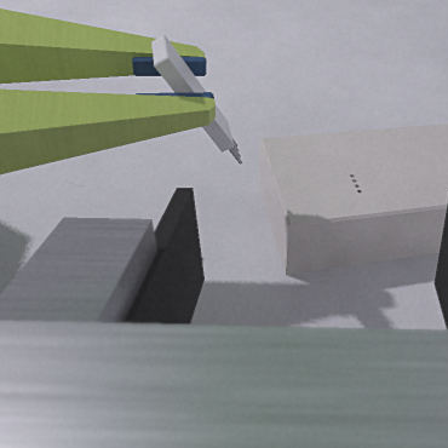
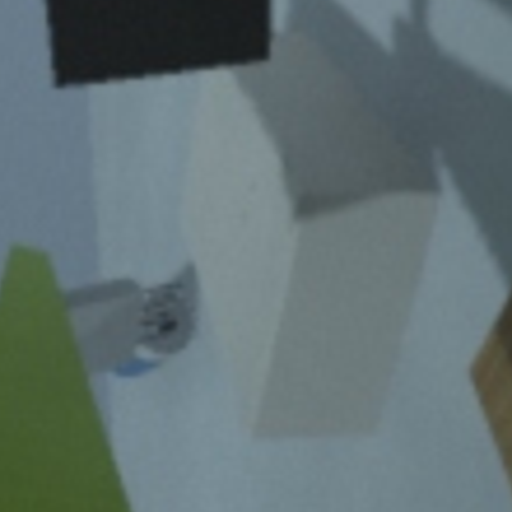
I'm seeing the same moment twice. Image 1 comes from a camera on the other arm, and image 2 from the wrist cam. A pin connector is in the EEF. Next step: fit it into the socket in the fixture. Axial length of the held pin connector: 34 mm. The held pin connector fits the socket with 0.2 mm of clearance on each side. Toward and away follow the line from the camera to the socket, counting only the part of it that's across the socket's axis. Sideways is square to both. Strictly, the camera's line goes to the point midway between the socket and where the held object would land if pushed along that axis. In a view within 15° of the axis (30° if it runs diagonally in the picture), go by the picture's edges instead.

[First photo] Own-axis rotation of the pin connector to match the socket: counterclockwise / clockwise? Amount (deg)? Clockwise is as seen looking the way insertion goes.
0°
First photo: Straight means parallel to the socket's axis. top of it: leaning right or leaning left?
left
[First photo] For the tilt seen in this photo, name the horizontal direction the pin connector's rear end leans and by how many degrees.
Left, 28°
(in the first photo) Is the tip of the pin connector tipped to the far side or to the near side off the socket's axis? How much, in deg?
10° to the far side
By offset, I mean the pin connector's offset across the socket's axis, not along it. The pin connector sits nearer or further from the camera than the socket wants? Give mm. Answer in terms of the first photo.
Nearer, 13.6 mm.
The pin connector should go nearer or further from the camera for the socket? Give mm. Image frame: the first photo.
Further, 13.6 mm.
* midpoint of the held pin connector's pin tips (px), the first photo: [238, 154]
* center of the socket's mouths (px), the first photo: [355, 183]
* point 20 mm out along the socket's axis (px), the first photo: [365, 127]
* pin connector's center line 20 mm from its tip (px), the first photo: [195, 97]
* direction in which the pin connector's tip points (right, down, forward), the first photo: [0.40, 0.56, 0.73]
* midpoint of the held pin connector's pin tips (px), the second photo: [175, 308]
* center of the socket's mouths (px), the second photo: [247, 207]
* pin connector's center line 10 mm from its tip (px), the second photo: [108, 326]
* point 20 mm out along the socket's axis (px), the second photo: [122, 201]
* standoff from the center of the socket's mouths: 17.1 mm
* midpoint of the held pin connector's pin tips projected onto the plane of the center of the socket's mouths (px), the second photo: [307, 309]
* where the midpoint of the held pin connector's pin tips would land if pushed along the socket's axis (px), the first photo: [239, 203]
